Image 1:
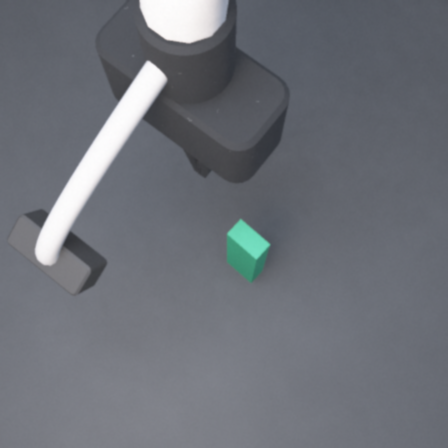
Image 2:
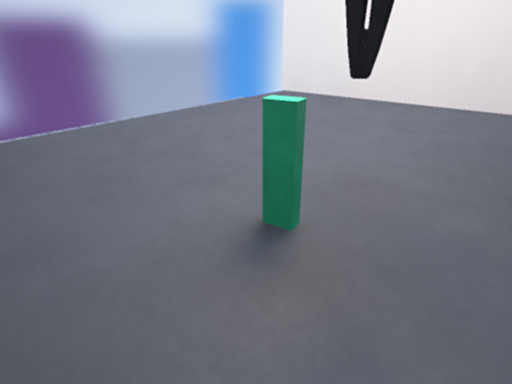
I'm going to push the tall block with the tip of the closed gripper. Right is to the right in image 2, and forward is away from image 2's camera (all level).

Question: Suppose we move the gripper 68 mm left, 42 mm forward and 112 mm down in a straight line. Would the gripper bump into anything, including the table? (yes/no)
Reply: yes
